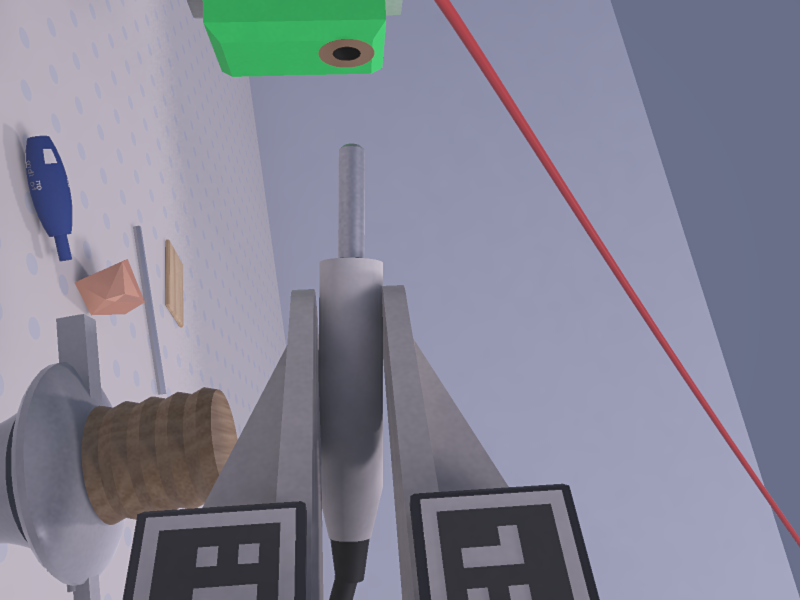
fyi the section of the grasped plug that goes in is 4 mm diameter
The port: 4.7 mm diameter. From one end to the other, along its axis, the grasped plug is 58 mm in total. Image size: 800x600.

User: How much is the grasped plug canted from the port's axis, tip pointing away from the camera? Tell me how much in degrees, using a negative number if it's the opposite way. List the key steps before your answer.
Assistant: If it were straight, the grasped plug would be seen about 68° from end-on
It's seen about 72° from end-on
Its tail end leans 72 - 68 = 4° away from the camera, so its tip points toward the camera
Answer: -4

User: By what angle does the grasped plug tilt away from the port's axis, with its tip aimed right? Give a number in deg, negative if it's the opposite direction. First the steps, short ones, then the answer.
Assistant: Tip at (351, 146)
50 mm back along its center line: (350, 479)
If it were straight, that would be at (368, 481)
The difference has a component of 18.5 px left
At about 6.96 px/mm, that's 18.5 / 6.96 = 2.7 mm
Its tail end leans asin(2.7 / 50) = 3° that way, so its tip points right
Answer: +3

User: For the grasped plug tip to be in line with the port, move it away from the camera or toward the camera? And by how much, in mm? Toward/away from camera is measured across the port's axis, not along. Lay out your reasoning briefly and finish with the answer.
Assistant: Tip at (351, 146), port at (346, 53)
Gap along the axis ≈ 18.5 mm
Pushed straight in, it lands at (346, 34)
Its miss has a component of 19.4 px toward the camera
Scale that way ≈ 3.24 px/mm
Offset = 19.4 / 3.24 = 6.0 mm
Answer: away, 6.0 mm
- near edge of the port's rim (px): (346, 46)
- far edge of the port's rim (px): (347, 60)
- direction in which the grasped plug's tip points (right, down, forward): [0.00, -1.00, 0.10]
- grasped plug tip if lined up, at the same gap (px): (351, 160)
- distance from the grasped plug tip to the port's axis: 6.0 mm
